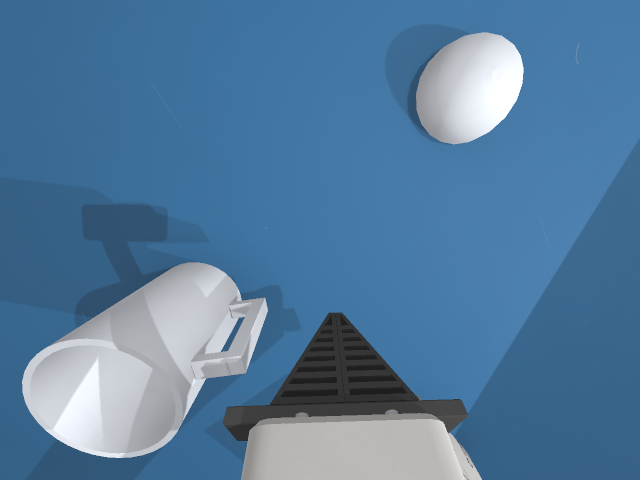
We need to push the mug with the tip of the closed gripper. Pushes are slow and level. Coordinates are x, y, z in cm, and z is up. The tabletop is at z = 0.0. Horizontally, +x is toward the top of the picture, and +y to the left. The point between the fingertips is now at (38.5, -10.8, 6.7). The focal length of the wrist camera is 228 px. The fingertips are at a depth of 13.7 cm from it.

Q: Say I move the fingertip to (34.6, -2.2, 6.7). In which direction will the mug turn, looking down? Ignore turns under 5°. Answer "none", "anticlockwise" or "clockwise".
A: clockwise

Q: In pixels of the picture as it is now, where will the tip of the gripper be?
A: (199, 374)

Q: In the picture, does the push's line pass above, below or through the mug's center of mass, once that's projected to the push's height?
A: Below it
